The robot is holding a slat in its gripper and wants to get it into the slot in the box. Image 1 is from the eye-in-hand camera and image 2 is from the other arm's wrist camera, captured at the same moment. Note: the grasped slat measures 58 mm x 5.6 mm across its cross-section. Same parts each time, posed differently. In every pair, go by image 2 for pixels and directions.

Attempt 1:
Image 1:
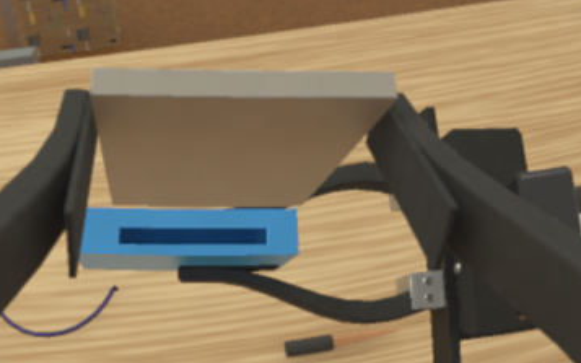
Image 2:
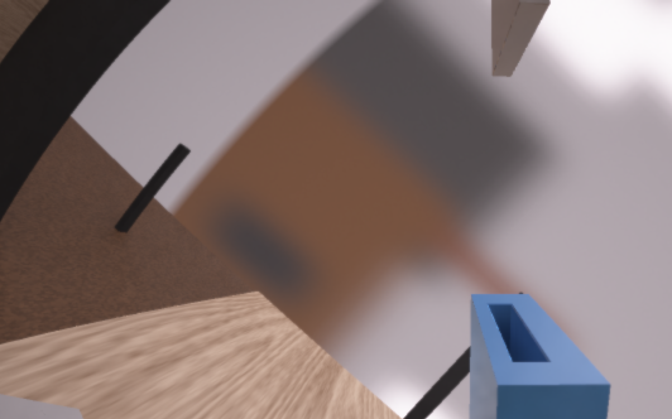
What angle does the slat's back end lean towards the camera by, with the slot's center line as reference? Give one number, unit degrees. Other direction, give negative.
0
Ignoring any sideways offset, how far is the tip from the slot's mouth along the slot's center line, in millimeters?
66.4 mm

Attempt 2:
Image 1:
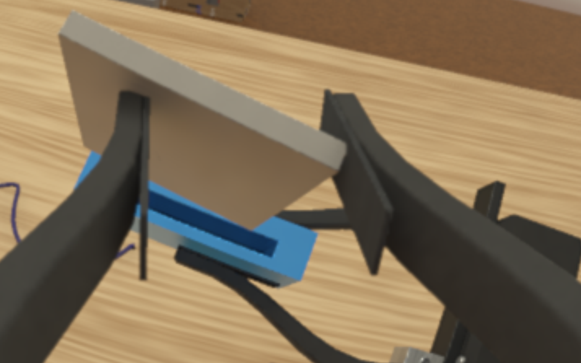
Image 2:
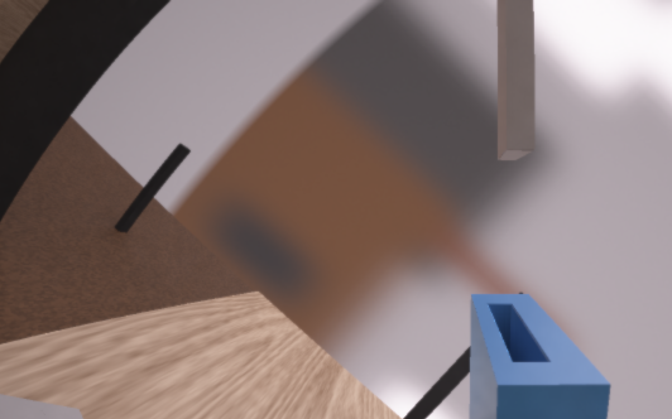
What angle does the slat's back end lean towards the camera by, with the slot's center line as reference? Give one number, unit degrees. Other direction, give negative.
3
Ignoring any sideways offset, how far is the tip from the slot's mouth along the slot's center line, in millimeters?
41.3 mm

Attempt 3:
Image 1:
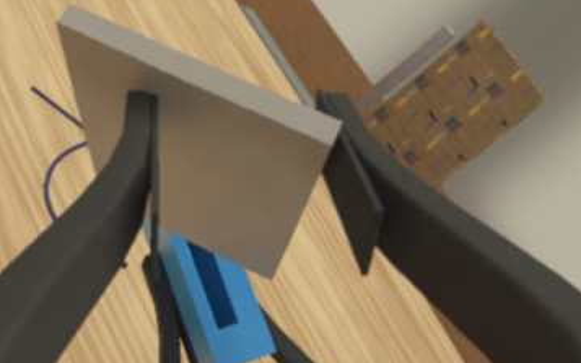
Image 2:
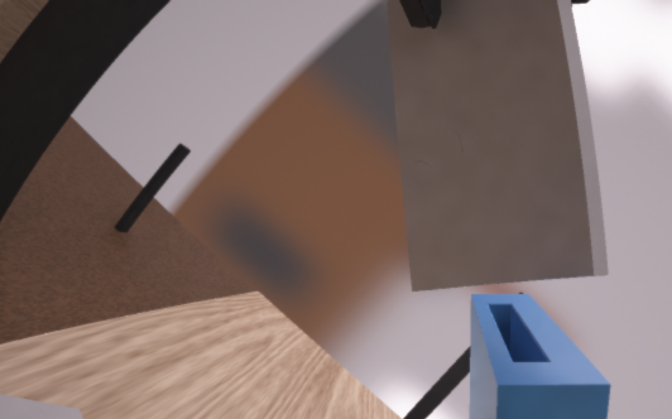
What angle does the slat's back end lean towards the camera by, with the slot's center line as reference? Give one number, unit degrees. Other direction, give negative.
-8
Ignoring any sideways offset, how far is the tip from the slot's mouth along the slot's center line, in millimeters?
10.0 mm

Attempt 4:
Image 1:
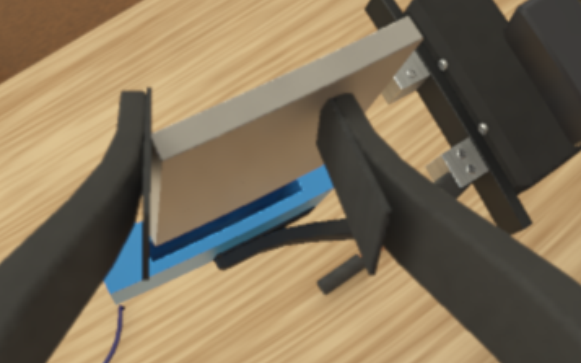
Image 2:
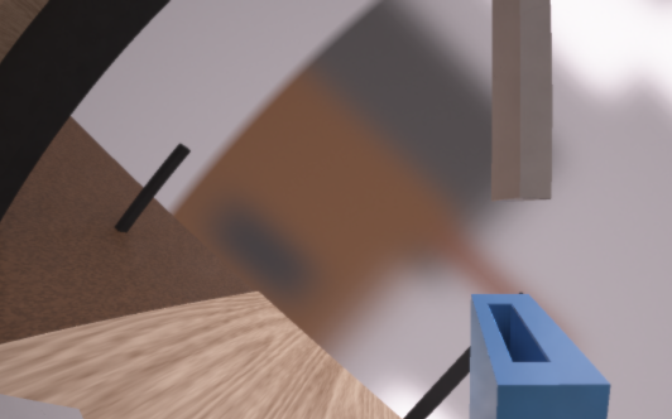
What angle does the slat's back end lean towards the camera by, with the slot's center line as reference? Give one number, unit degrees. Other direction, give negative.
0
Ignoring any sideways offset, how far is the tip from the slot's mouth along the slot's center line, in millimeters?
29.7 mm

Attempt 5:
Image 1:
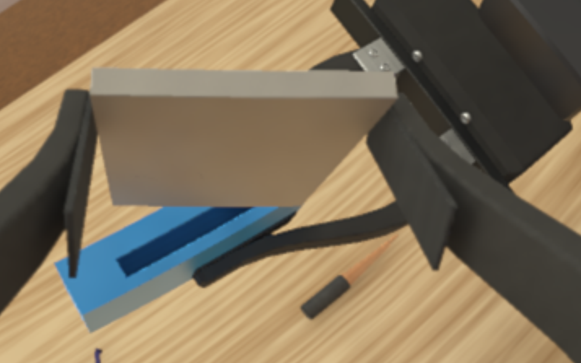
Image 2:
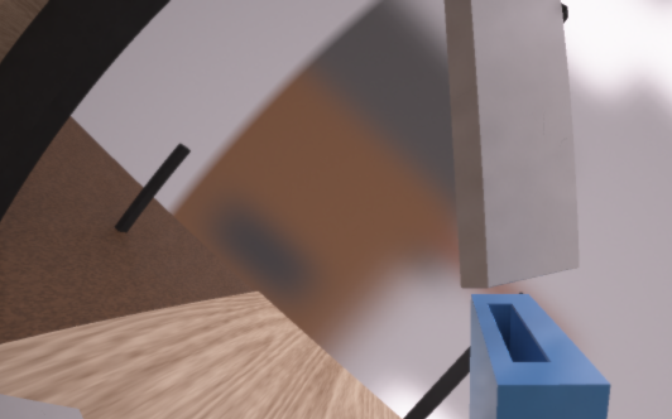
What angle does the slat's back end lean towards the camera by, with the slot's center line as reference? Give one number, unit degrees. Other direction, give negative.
-3
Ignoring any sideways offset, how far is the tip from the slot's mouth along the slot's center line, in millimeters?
12.6 mm
